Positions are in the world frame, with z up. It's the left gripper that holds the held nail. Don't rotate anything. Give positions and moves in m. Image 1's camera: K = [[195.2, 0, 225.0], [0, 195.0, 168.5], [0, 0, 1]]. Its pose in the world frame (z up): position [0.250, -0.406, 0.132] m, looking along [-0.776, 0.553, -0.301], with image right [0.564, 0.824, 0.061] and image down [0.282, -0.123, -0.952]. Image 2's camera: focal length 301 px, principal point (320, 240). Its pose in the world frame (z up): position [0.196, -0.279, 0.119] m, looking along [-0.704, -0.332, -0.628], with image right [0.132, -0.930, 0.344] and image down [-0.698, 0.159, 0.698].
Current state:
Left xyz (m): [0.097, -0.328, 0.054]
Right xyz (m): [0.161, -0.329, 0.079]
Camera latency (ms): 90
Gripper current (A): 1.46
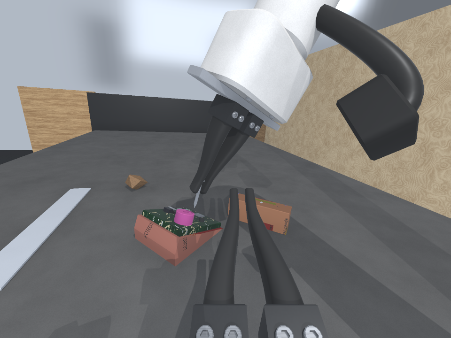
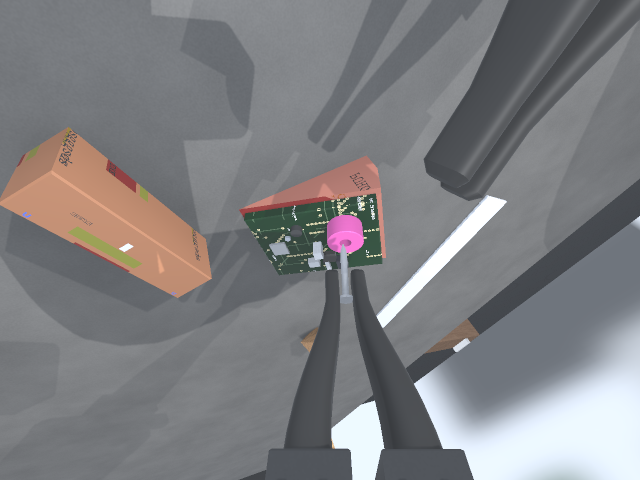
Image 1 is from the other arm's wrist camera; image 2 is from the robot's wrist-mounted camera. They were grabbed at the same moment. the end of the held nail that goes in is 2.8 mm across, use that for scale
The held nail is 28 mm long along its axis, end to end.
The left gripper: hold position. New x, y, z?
[0.097, -0.328, 0.054]
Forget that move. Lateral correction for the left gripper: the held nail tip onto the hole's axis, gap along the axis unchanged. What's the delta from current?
[-0.008, -0.003, 0.000]
